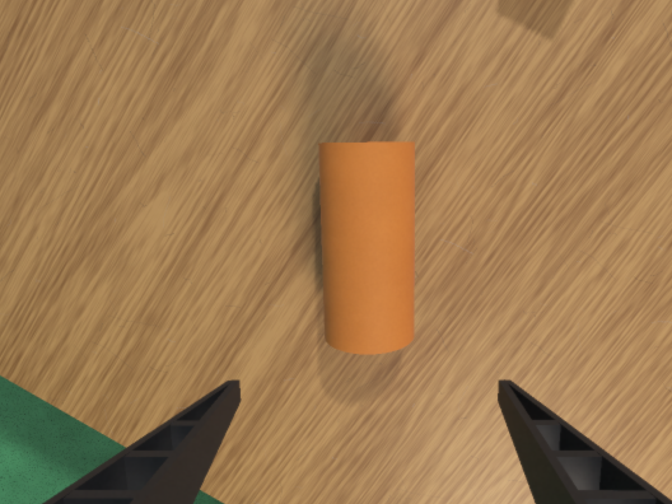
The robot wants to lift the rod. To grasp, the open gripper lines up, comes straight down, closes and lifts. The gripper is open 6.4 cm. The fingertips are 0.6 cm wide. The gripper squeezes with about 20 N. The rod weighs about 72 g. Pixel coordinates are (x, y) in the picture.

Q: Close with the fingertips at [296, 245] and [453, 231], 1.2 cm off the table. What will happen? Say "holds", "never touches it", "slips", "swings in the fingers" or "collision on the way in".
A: holds
